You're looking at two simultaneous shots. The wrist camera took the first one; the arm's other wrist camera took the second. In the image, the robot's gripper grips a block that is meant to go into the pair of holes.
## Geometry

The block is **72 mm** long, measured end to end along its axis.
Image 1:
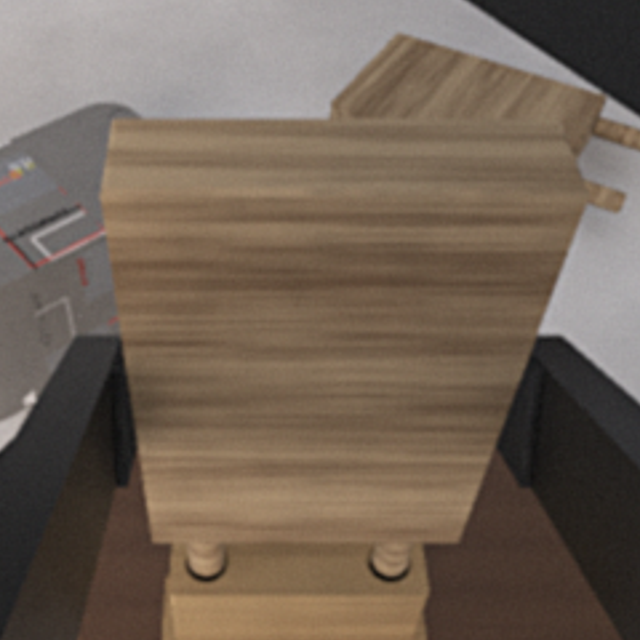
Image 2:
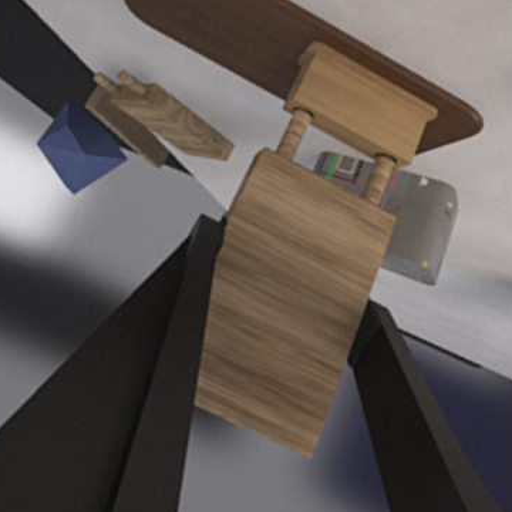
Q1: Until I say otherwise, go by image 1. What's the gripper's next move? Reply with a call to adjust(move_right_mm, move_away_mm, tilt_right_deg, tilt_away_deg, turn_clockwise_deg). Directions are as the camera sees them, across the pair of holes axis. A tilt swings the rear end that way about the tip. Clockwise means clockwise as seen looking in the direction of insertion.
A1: adjust(0.0, 0.0, 0, 0, 0)
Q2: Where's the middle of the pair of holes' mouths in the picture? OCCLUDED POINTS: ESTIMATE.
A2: (297, 561)
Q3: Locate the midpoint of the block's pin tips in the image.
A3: (297, 561)
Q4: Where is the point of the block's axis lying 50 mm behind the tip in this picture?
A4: (322, 327)
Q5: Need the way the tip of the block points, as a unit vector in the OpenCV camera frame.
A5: [0.00, 0.67, 0.74]
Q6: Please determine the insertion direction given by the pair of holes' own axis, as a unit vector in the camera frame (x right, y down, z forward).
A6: [0.00, 0.67, 0.74]
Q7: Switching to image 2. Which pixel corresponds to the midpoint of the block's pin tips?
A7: (345, 136)
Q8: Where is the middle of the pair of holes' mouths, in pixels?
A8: (345, 135)
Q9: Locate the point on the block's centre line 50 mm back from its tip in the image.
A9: (268, 318)
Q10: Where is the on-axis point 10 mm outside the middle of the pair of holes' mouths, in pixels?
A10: (331, 168)
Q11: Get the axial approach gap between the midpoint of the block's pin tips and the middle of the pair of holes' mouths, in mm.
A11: 0.1 mm
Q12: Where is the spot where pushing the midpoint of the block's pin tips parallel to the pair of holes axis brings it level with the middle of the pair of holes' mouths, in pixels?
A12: (345, 135)
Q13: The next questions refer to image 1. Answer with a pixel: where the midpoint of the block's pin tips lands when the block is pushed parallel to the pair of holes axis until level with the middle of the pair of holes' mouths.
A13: (297, 561)
